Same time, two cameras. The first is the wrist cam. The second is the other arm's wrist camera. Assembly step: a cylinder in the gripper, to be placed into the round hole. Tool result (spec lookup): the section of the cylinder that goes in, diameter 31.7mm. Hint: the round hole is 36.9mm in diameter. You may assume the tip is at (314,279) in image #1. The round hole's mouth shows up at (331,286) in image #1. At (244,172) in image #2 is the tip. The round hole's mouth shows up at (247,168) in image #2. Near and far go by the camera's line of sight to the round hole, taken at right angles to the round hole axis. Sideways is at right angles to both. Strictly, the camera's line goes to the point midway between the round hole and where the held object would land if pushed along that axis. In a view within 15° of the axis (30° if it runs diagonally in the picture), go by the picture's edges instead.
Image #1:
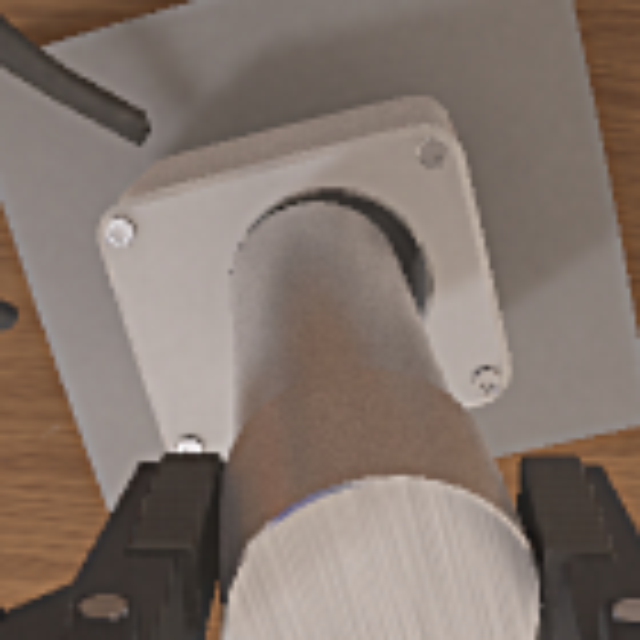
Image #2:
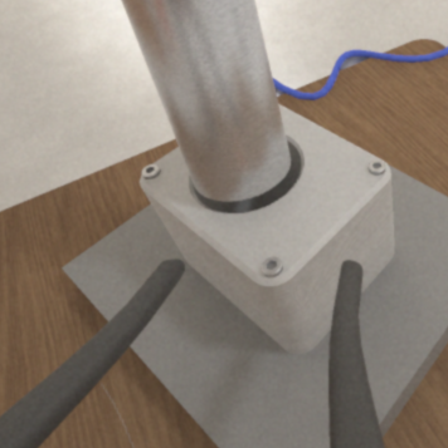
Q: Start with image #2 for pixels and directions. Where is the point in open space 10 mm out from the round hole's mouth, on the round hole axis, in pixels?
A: (239,147)
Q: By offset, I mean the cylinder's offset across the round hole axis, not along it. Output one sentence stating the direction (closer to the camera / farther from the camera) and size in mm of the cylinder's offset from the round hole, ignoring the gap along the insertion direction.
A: The cylinder is 3.5 mm closer to the camera.
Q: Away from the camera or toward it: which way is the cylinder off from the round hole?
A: toward
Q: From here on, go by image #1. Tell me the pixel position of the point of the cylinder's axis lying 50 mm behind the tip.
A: (336,385)
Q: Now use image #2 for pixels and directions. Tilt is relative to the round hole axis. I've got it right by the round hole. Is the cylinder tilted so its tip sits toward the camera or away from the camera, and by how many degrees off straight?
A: Tip toward the camera, 7°
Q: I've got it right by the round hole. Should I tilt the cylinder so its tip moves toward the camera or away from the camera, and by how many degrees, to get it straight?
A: Tip away from the camera, 7°
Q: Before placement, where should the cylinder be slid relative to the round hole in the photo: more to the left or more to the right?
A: It should be slid more to the right.
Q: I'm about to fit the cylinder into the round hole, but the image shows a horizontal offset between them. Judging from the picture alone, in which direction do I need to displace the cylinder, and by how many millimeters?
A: Right, 1.4 mm.
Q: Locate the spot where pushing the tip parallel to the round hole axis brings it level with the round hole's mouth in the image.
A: (245,176)
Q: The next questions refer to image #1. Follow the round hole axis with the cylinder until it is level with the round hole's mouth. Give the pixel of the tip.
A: (315,276)
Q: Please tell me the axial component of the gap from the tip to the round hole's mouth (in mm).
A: 1.9 mm
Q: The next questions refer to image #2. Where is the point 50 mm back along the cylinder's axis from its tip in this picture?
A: (201,32)
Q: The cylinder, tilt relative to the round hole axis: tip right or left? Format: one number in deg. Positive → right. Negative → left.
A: -2
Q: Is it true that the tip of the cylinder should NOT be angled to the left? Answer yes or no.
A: yes
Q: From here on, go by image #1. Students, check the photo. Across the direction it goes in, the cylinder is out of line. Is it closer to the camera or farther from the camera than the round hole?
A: Closer
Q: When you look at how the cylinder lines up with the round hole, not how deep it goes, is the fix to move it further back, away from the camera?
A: Yes
